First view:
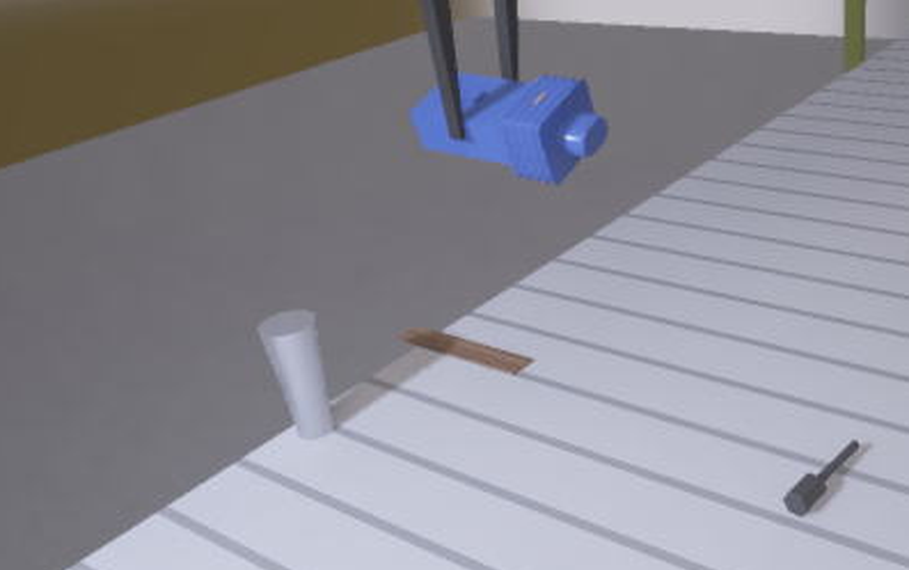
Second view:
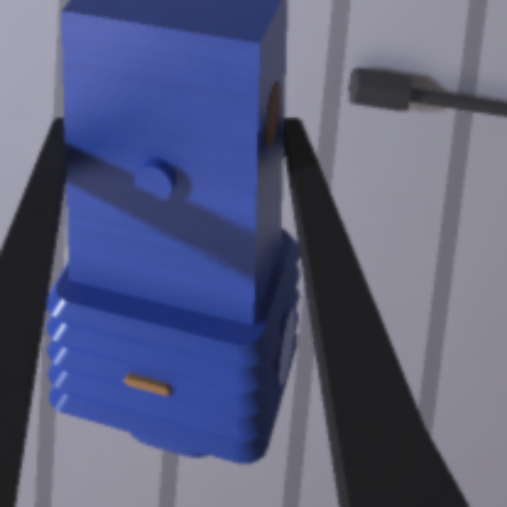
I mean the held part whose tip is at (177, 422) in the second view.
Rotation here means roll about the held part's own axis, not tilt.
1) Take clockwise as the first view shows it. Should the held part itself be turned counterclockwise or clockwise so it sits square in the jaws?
Clockwise
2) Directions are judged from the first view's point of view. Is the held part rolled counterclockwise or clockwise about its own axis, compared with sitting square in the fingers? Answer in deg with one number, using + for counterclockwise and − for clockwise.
18.2
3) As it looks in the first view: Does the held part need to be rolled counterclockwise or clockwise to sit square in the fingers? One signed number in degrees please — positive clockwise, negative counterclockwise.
18.2
